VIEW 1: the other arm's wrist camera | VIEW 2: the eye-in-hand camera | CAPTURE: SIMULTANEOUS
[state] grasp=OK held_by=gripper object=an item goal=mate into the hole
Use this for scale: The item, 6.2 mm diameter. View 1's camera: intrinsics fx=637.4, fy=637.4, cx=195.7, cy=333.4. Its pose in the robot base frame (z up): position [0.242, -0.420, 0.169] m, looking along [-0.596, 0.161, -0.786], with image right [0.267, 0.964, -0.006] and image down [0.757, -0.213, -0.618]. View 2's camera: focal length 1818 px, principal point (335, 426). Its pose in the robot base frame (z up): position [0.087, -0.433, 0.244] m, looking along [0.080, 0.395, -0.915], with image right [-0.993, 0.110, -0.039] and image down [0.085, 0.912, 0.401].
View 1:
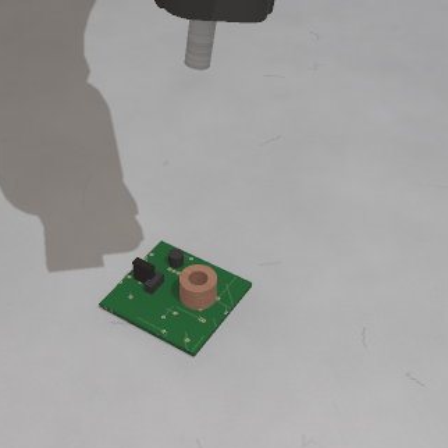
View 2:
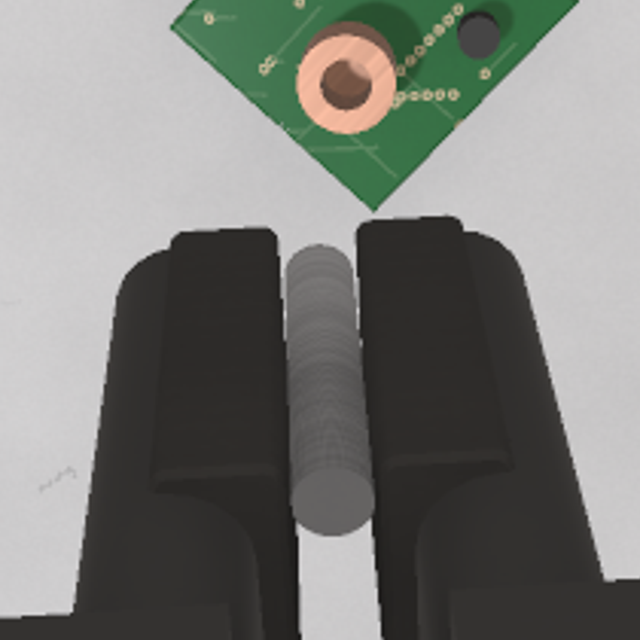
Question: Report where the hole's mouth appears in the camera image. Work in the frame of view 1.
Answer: (198, 278)
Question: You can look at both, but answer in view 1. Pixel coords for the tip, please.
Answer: (197, 64)
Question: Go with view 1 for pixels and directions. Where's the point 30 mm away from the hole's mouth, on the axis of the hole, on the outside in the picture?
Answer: (197, 209)
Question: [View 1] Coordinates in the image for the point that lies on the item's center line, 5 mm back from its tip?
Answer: (199, 43)
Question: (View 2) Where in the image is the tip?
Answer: (319, 275)
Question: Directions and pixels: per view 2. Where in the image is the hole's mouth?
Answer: (346, 85)
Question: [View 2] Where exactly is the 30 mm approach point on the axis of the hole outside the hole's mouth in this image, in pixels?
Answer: (337, 145)
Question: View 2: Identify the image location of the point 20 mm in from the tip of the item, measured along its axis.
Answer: (326, 389)
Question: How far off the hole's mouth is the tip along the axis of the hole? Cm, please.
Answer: 7.5 cm
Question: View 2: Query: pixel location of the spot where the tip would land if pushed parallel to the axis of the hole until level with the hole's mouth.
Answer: (346, 84)
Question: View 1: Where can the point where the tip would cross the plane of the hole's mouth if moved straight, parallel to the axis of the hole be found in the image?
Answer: (198, 277)
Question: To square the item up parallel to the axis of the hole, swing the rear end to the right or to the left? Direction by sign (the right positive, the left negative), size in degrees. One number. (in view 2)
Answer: -4
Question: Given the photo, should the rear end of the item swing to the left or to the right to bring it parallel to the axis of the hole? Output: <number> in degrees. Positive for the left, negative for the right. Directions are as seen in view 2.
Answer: 4
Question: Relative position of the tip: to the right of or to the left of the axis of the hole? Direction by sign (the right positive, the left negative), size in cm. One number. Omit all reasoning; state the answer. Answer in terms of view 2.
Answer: 0.0
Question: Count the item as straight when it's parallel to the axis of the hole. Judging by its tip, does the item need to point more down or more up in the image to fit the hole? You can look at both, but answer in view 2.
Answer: down
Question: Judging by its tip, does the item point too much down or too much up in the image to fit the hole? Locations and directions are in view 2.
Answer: up
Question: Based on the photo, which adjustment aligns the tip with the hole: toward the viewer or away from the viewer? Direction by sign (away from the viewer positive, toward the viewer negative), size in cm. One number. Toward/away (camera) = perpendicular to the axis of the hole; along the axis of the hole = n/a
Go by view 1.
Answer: 0.0
